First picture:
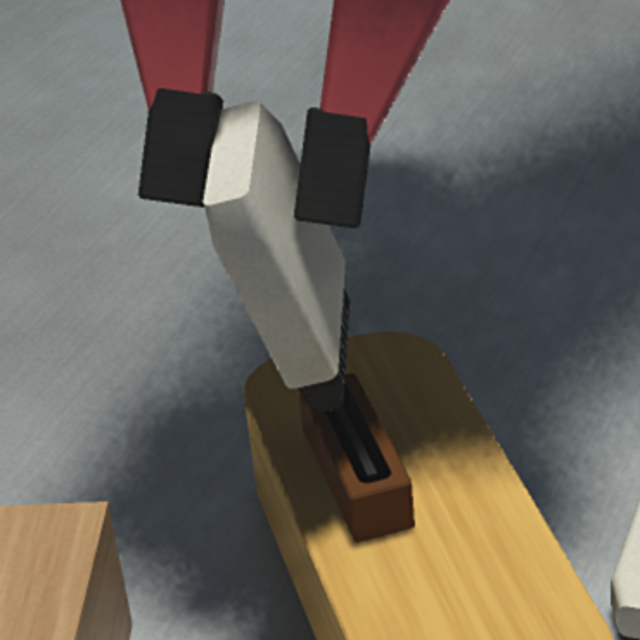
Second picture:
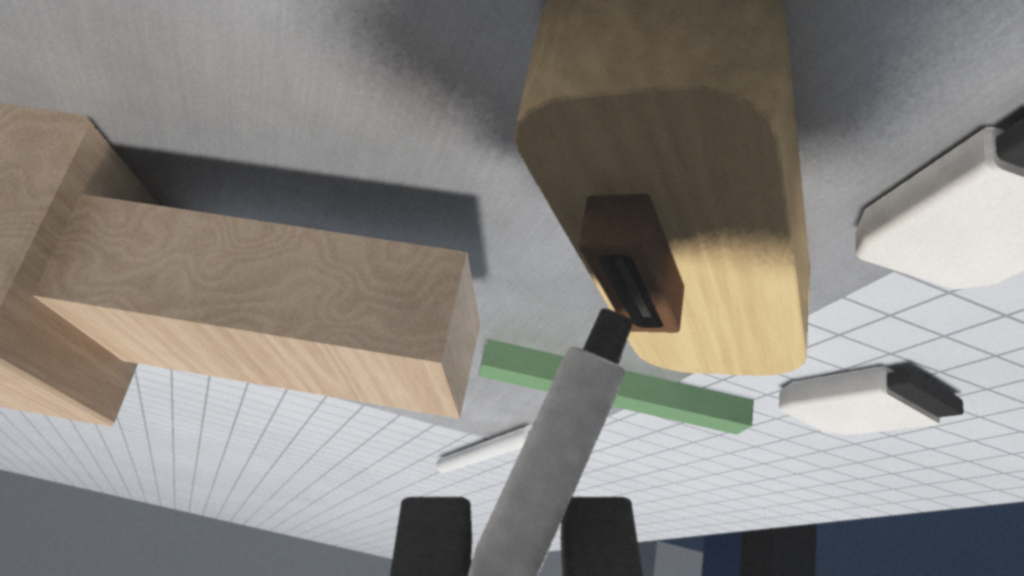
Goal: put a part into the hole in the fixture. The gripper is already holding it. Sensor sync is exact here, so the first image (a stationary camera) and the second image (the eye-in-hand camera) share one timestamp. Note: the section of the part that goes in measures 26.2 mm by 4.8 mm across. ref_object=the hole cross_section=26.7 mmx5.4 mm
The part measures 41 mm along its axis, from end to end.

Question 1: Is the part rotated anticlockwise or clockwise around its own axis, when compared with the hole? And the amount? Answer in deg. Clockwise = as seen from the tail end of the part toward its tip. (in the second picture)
20° clockwise
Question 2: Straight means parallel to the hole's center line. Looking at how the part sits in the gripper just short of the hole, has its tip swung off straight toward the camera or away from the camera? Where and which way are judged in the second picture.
Its tip has swung 6° toward the camera.
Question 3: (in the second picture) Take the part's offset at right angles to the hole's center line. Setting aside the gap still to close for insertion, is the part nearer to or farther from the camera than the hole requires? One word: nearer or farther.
nearer
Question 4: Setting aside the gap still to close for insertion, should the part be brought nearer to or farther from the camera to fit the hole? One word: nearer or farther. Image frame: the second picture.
farther
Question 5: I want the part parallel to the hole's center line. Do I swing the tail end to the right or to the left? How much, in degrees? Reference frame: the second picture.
15° right
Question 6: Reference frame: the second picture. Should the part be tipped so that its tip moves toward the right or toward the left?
Its tip should move toward the left.
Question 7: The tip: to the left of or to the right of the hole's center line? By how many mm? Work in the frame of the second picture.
2.4 mm left
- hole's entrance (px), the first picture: x=352, y=431
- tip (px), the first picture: x=333, y=354
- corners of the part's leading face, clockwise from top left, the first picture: x=323, y=303, x=350, y=296, x=343, y=408, x=314, y=415
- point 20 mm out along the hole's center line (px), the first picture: x=342, y=327
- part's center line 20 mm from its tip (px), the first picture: x=287, y=260
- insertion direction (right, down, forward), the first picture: [0.00, 0.82, 0.58]
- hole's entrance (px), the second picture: x=633, y=294
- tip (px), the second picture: x=611, y=336
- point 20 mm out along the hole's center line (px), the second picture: x=617, y=411
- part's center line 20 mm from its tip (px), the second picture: x=556, y=459
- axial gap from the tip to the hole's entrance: 10.6 mm
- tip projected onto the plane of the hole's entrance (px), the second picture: x=620, y=274
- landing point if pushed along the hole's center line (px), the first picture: x=338, y=407
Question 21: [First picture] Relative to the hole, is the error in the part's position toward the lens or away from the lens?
Away from the lens
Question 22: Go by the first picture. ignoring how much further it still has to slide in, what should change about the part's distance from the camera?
make it closer
